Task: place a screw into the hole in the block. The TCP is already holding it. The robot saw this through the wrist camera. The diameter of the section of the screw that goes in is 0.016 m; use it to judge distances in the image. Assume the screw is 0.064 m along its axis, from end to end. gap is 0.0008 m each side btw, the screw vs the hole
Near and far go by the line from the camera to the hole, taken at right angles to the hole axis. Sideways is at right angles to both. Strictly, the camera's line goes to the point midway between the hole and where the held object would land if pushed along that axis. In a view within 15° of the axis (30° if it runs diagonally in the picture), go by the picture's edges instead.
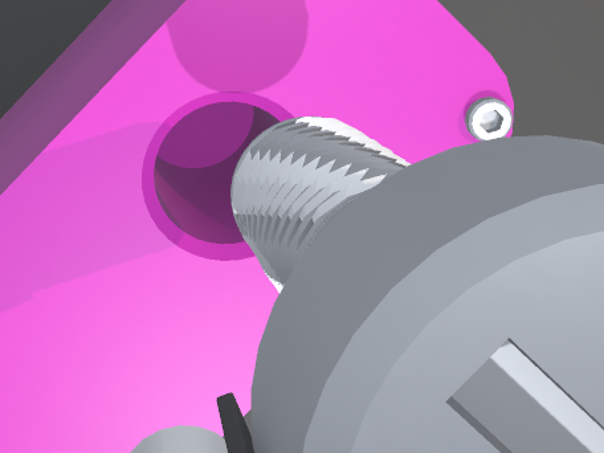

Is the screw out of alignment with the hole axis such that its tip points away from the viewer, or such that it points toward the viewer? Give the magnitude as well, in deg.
Away, 2 deg
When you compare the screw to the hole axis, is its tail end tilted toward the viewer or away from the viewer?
Toward
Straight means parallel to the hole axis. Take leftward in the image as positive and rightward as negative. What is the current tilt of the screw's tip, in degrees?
3°
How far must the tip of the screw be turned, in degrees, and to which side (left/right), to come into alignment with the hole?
3 degrees, right
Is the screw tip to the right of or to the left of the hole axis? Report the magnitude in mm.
Right, 6 mm
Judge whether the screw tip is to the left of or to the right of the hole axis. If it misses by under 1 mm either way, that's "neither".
Right
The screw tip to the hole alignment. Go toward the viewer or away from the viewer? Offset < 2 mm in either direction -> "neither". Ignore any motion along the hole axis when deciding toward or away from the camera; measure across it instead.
neither
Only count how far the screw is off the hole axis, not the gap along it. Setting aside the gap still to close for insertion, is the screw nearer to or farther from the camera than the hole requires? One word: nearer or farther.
nearer
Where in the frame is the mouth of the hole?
(229, 177)
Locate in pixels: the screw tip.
(305, 191)
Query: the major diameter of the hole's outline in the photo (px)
150 px
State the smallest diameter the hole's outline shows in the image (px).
142 px
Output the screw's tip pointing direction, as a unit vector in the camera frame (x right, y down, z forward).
[-0.06, -0.17, 0.98]
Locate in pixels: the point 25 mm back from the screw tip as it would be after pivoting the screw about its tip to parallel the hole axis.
(371, 281)
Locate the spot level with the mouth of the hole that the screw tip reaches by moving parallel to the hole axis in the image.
(270, 142)
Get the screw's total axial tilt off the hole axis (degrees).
4 deg
